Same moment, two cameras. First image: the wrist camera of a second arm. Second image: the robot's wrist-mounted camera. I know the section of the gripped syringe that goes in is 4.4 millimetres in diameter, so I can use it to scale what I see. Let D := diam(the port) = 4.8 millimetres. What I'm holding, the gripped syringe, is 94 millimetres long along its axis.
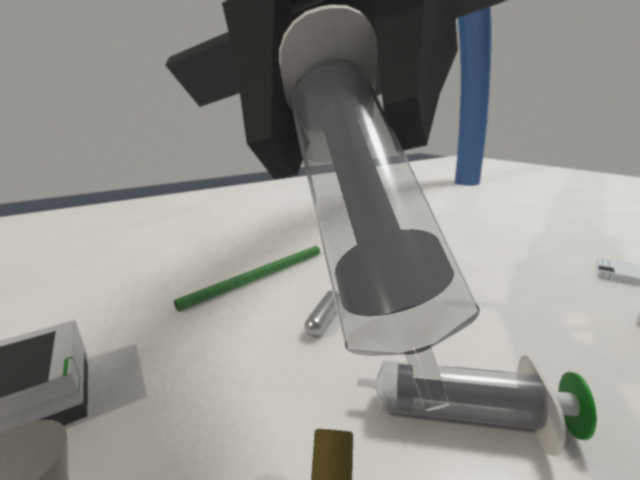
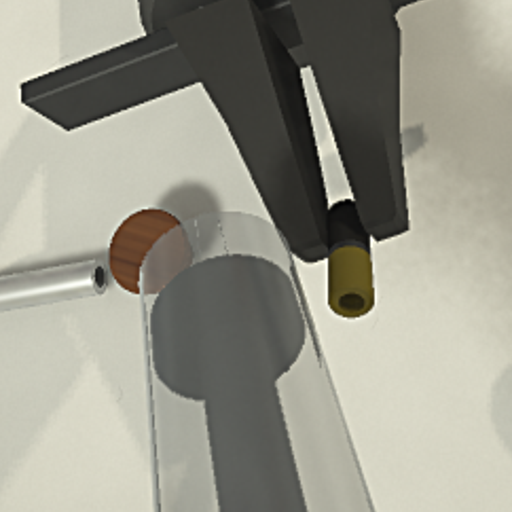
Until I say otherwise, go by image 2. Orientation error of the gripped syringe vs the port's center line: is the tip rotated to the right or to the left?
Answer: Left
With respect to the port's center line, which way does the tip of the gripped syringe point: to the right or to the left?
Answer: Left
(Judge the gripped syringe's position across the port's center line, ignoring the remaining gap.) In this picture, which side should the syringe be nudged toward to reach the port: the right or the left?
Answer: It should be nudged toward the right.
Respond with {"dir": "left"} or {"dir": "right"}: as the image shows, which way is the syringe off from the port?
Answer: {"dir": "left"}
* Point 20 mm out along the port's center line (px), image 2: [356, 408]
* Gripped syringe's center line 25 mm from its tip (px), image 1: [387, 261]
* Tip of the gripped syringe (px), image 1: [437, 407]
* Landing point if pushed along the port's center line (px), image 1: [439, 431]
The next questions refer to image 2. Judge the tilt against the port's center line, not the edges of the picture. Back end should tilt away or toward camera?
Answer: away
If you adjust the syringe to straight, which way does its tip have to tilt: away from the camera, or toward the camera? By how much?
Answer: Toward the camera, 2 degrees
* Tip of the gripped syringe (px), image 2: [207, 221]
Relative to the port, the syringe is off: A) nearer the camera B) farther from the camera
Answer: A
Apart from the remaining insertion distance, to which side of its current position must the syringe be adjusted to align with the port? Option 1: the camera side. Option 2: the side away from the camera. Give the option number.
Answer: 2
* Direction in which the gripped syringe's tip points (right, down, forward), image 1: [0.18, 0.80, -0.57]
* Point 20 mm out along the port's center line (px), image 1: [338, 335]
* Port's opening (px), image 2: [351, 303]
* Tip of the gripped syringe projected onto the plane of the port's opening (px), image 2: [209, 208]
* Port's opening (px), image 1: [334, 430]
